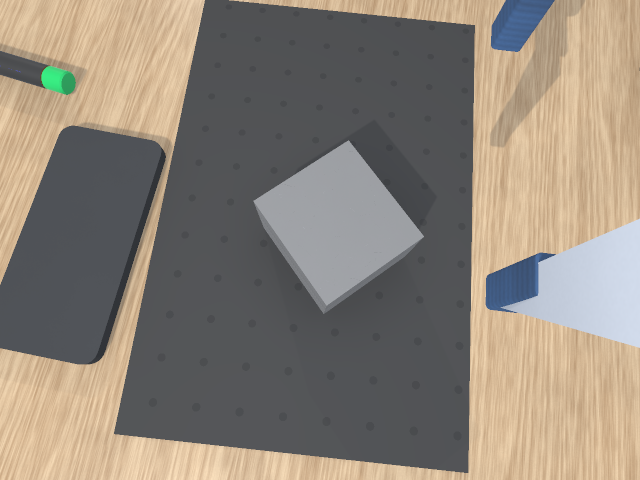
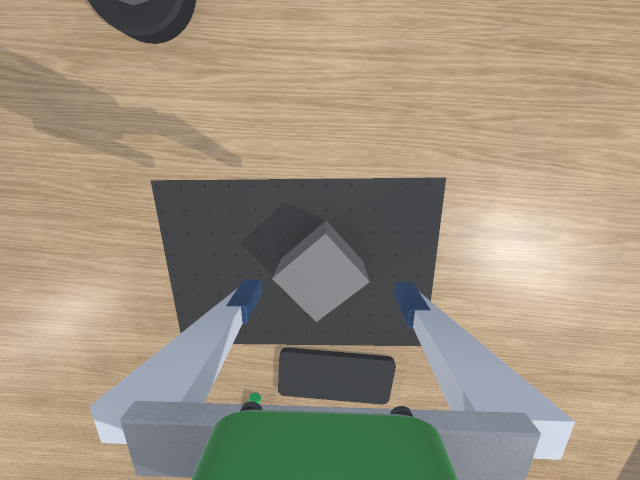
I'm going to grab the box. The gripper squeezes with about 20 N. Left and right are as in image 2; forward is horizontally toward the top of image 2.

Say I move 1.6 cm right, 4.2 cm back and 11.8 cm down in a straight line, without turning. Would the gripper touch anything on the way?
Yes.
